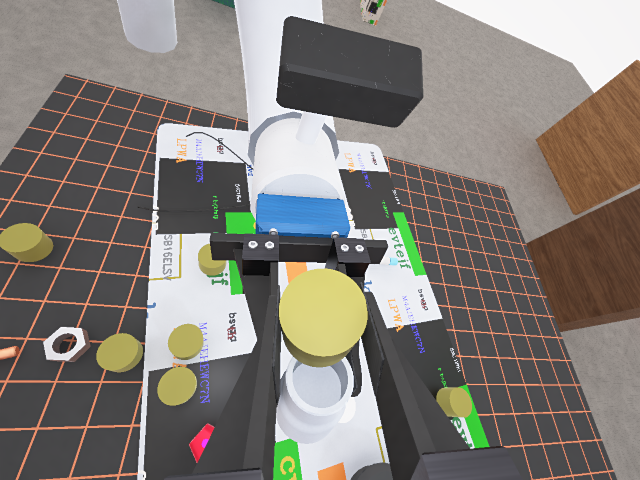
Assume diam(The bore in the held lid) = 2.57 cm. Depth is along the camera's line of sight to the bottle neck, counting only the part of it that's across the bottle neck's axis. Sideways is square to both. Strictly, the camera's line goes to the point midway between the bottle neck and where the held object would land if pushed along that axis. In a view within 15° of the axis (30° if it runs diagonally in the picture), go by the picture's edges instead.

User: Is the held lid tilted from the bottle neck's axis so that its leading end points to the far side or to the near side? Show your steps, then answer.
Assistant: If it were straight, the held lid would be seen about 29° from end-on
It's seen about 15° from end-on
Its back end leans 29 - 15 = 14° to the near side, so its leading end points to the far side
Answer: Far side
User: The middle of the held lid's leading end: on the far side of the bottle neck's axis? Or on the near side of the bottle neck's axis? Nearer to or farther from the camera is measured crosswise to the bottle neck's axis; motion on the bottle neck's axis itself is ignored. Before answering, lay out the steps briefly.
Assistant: Leading end at (319, 327), bottle neck at (320, 376)
Gap along the axis ≈ 3.6 mm
Pushed straight on, it lands at (317, 331)
Its miss has a component of 39.3 px to the far side
Scale that way ≈ 2.53 px/mm
Offset = 39.3 / 2.53 = 15.5 mm
Answer: Far side
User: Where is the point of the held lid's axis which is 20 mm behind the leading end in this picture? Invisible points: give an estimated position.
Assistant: (323, 311)
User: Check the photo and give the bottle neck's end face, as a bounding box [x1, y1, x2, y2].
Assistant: [287, 344, 352, 413]
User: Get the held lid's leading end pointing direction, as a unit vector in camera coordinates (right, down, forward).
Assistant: [-0.08, 0.54, 0.84]
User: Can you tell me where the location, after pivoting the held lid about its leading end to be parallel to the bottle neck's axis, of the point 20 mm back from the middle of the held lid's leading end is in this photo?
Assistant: (328, 299)
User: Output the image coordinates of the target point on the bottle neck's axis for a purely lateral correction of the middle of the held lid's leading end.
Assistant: (322, 372)
